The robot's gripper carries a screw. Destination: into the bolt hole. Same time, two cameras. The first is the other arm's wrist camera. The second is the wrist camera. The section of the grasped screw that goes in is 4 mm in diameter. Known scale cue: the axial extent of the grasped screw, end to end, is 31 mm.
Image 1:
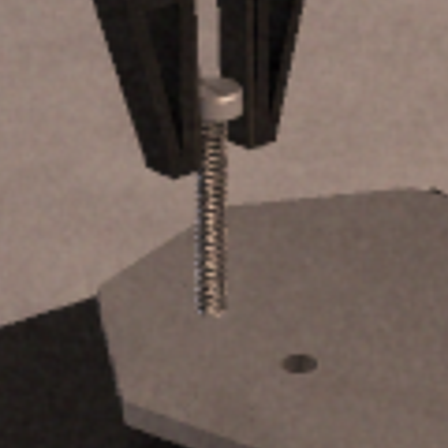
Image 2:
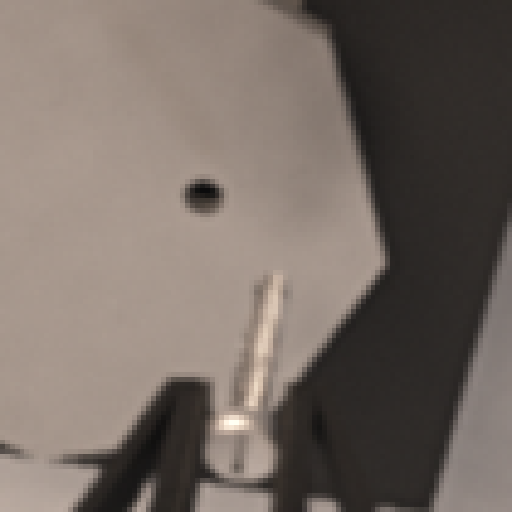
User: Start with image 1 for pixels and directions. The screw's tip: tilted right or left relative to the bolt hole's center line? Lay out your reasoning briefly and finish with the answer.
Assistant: Tip at (211, 310)
30 mm back along its center line: (211, 94)
If it were straight, that would be at (203, 92)
The difference has a component of 8.0 px right
At about 8.32 px/mm, that's 8.0 / 8.32 = 1.0 mm
Its back end leans asin(1.0 / 30) = 2° that way, so its tip points left
So: Left
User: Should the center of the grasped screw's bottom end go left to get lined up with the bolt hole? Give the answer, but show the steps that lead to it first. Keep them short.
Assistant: Tip at (211, 310), bolt hole at (298, 363)
Gap along the axis ≈ 8.7 mm
Pushed straight in, it lands at (213, 368)
Its miss has a component of 85.5 px left
Scale that way ≈ 7.61 px/mm
Offset = 85.5 / 7.61 = 11.2 mm
So: No
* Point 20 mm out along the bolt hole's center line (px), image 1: (297, 227)
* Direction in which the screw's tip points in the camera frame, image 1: [-0.02, 0.88, 0.47]
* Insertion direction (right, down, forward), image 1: [0.01, 0.89, 0.46]
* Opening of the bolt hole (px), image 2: (204, 197)
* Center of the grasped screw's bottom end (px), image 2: (271, 286)
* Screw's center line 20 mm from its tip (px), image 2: (252, 387)
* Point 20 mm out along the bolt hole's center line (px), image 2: (180, 288)
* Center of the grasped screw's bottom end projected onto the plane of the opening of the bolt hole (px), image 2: (277, 247)
